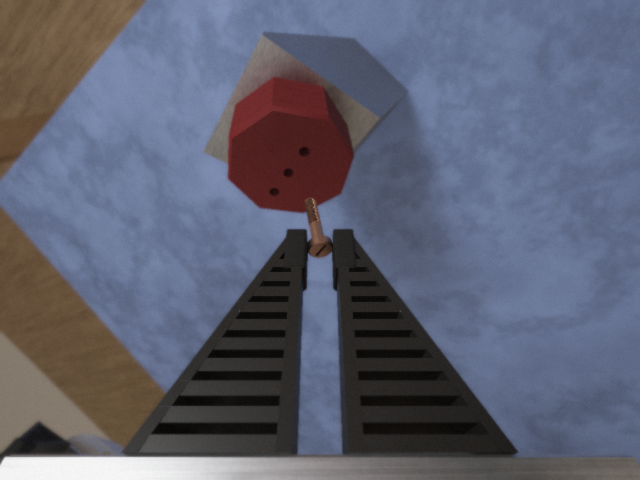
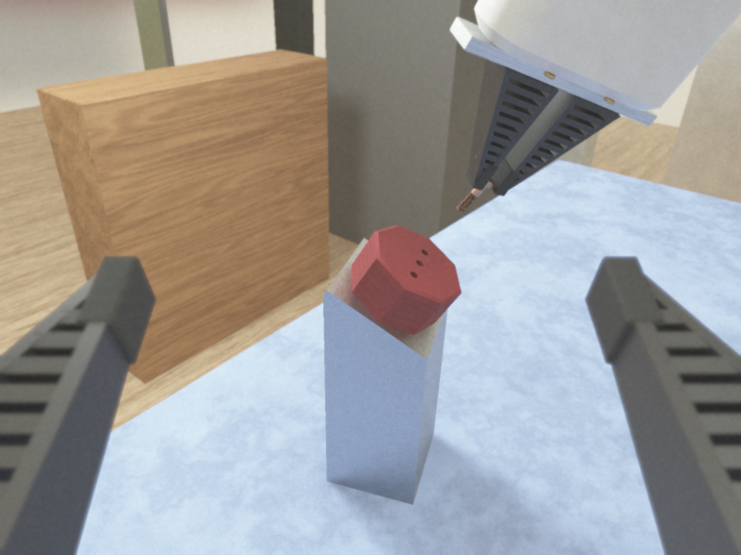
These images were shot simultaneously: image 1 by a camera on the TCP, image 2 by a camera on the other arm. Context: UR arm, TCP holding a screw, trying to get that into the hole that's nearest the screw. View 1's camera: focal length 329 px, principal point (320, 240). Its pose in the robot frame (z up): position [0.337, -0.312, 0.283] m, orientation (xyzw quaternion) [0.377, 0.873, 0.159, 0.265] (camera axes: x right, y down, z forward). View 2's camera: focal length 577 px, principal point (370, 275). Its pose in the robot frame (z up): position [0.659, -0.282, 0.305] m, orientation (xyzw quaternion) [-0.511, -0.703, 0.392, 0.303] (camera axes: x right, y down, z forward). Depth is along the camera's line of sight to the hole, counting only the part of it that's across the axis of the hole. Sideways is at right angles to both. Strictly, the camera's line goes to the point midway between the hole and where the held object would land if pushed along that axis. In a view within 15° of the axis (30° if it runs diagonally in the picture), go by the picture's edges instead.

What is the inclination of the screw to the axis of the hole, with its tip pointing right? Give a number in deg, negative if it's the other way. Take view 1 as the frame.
-6
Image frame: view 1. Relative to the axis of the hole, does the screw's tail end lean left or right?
Right
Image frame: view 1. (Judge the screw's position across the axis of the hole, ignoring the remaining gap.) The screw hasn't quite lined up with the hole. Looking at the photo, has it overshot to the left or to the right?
It has overshot to the right.
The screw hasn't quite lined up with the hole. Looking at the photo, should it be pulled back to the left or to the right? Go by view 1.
It should be pulled back to the left.
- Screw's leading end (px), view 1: (310, 202)
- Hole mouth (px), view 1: (304, 151)
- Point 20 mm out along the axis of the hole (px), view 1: (306, 183)
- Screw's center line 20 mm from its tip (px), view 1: (320, 247)
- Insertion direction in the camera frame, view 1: [-0.07, -0.74, 0.67]
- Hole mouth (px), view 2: (424, 252)
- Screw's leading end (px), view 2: (459, 209)
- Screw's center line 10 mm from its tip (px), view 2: (473, 195)
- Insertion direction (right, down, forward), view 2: [-0.49, 0.67, 0.56]
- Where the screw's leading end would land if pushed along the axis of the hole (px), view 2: (425, 252)
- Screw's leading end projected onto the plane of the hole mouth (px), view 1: (306, 150)
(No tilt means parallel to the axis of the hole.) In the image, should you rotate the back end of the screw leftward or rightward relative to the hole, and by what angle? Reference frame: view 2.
Leftward, 5°
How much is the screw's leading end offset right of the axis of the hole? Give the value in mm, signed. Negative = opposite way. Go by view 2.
0
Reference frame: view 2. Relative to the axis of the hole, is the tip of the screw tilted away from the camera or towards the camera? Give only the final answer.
Towards
